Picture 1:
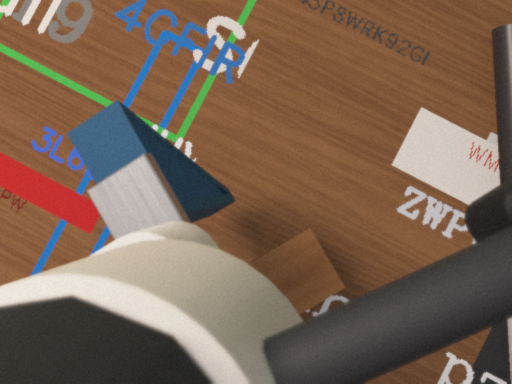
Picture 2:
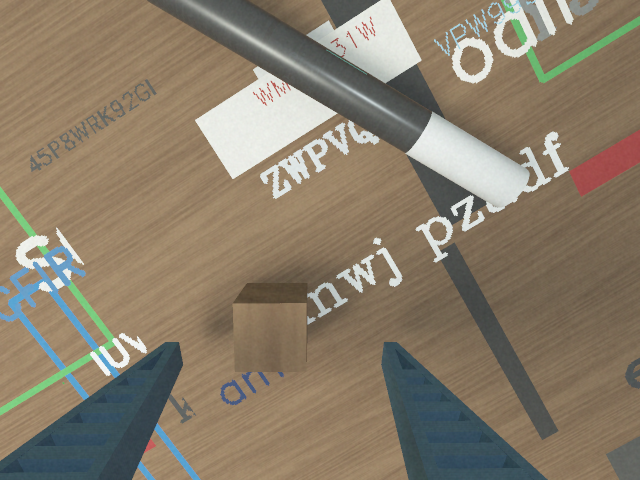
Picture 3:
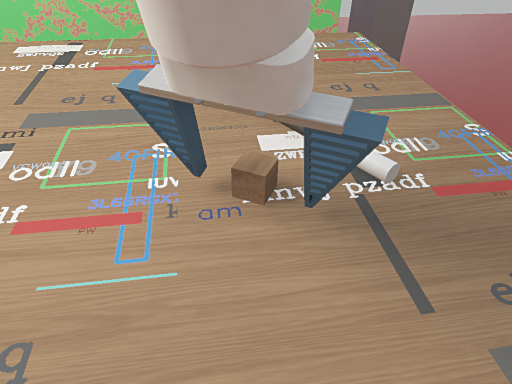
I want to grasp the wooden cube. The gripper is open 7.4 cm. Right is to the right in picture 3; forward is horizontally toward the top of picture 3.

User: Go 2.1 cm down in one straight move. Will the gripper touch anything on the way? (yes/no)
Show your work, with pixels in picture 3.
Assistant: Path of the gripper's tip: [253, 185] to [252, 210]
Height above the table: 1.4 cm to -0.8 cm
After 1.3 cm, a finger hits the table at [201, 192].
Answer: yes
